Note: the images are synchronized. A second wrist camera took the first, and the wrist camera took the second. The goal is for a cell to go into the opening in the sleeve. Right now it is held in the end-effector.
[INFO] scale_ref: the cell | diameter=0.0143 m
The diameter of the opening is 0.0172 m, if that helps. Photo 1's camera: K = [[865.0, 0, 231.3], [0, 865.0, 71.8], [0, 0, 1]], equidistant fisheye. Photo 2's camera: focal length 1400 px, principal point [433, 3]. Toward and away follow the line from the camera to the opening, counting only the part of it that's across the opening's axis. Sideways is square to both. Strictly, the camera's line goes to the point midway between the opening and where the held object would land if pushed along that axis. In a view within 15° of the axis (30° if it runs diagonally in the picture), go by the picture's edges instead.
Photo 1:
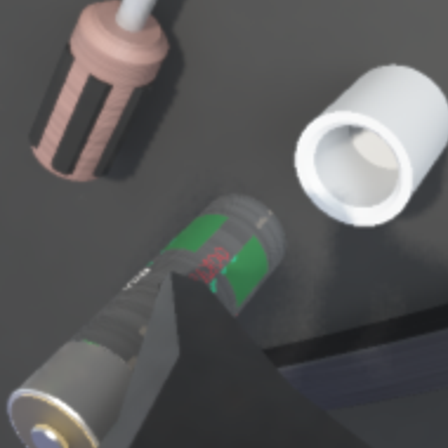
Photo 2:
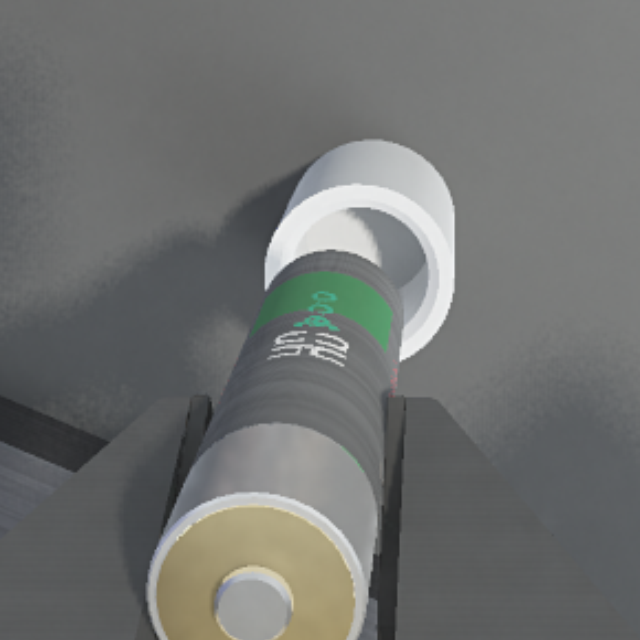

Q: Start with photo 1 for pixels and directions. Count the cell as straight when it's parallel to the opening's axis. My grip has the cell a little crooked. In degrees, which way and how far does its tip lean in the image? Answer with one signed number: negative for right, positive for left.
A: 2°

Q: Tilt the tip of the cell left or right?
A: Right

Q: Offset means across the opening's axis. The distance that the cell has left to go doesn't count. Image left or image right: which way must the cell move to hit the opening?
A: Image right

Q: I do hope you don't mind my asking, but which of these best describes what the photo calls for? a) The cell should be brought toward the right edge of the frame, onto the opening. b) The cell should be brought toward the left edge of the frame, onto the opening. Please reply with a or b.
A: a

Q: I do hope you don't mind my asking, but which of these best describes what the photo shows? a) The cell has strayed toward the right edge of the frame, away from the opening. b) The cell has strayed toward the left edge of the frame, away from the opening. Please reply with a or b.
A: b
